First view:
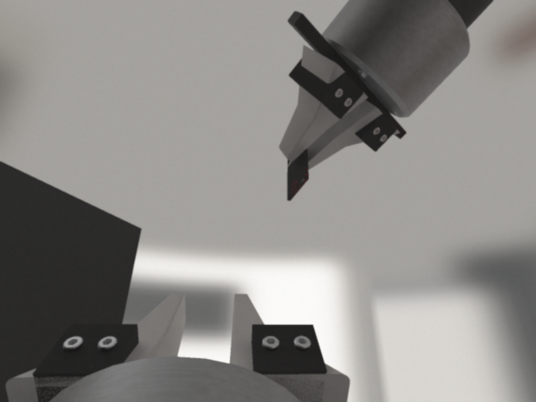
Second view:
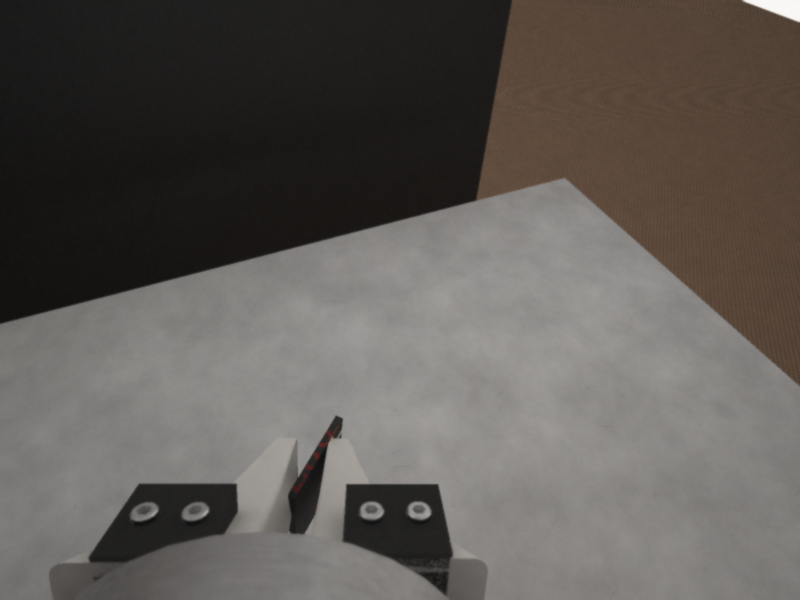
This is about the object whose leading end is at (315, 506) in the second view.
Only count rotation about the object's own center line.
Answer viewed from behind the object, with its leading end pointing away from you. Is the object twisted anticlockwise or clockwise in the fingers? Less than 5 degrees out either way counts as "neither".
clockwise
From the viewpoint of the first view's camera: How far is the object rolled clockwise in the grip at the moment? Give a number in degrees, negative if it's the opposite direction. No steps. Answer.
-25
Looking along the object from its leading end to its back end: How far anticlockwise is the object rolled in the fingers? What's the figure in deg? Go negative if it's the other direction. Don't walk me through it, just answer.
+25
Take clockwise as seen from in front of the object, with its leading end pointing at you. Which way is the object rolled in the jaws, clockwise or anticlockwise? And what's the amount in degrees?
anticlockwise, 25 degrees
